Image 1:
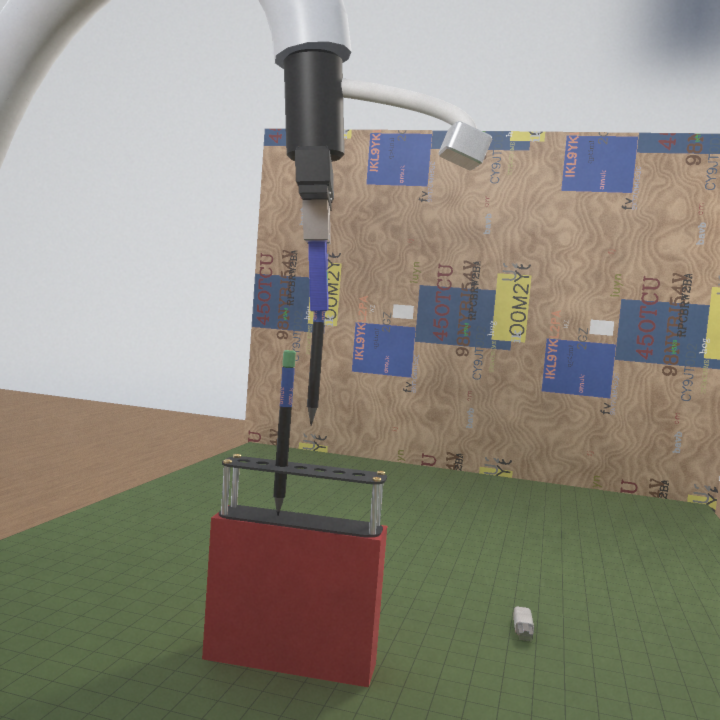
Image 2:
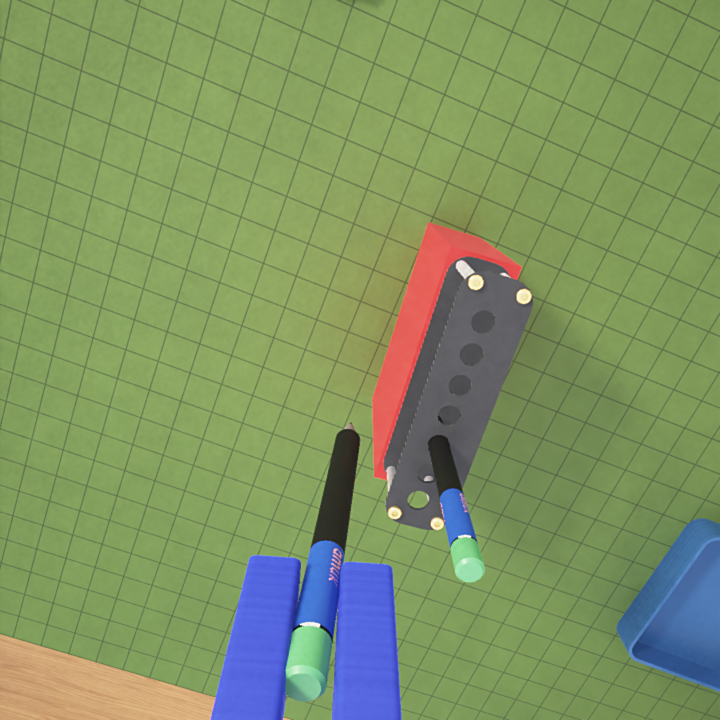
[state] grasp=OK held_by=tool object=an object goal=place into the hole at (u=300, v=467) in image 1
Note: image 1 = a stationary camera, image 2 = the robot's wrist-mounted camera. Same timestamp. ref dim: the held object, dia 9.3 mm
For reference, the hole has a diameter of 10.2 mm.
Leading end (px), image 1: [311, 425]
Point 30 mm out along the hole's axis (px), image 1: [303, 427]
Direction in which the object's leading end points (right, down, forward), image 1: [-0.08, 1.00, 0.02]
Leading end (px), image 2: [350, 423]
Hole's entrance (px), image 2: [449, 416]
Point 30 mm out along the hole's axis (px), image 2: [459, 447]
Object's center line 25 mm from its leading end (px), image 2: [345, 452]
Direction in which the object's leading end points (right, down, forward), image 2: [0.05, -0.31, 0.95]
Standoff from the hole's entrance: 24 mm
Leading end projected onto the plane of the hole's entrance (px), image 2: [352, 399]
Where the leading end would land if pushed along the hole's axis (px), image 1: [308, 455]
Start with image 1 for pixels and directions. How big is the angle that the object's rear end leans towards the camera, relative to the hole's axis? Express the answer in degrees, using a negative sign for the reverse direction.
-3.0
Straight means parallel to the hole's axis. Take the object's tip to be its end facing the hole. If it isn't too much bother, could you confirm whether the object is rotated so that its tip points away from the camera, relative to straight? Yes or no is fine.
No
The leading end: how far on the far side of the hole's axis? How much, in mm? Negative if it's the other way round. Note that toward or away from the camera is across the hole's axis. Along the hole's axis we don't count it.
+43
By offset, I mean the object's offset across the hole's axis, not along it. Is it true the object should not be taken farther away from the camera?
Yes
